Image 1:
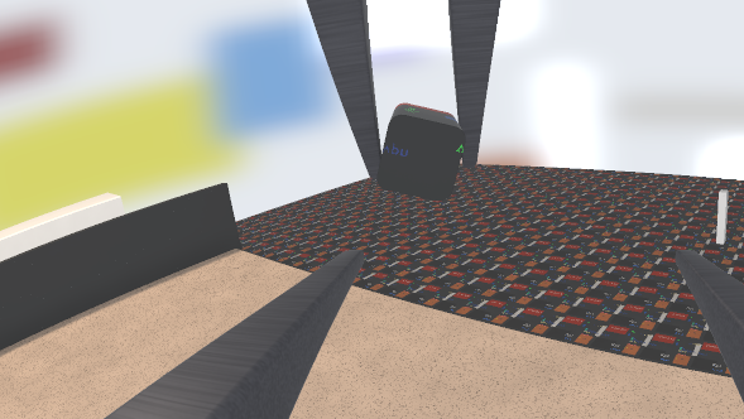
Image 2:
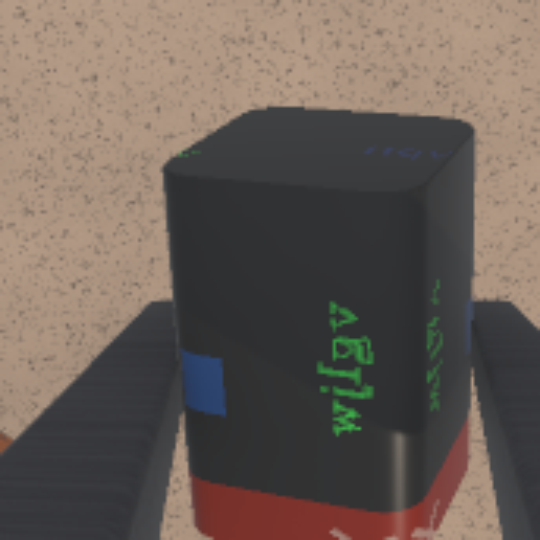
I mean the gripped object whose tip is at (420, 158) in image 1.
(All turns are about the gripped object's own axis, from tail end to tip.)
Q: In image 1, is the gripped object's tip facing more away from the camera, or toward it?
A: toward

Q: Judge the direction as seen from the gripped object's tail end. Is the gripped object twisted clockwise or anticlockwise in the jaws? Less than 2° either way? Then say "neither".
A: anticlockwise

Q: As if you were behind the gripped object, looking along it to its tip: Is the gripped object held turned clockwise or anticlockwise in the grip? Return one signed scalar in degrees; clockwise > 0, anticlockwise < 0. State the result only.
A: -20
